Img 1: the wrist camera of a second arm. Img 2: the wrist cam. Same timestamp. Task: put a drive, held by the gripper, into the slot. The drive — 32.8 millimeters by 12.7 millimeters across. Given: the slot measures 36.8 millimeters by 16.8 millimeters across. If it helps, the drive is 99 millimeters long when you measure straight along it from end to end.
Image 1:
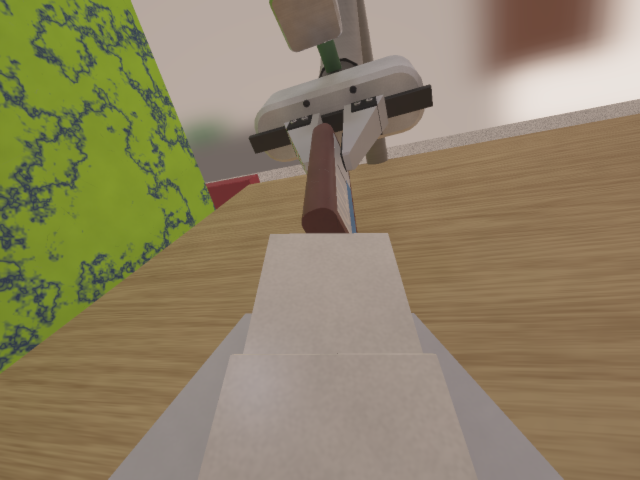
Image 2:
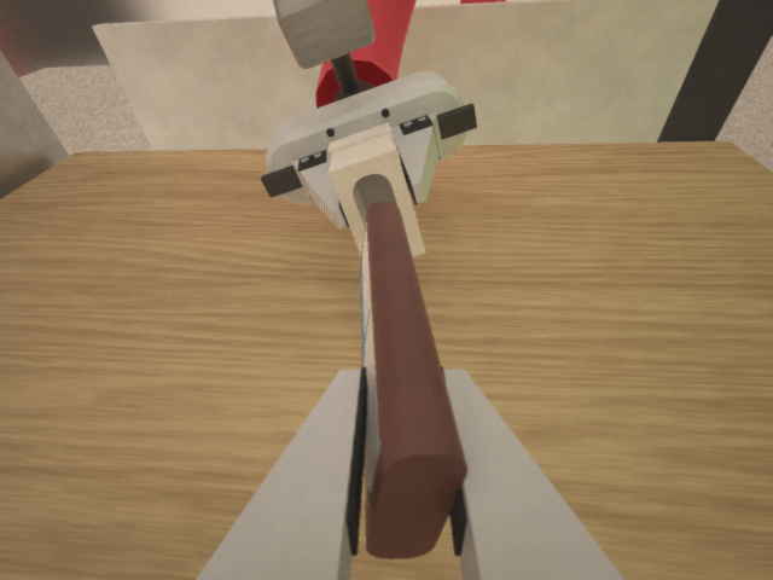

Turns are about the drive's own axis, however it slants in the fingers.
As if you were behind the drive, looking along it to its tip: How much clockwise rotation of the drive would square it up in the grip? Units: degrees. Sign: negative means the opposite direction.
-9
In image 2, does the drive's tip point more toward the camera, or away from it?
away
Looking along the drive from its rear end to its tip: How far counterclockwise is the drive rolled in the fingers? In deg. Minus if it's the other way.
-9
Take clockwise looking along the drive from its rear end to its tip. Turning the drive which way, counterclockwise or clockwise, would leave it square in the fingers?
counterclockwise
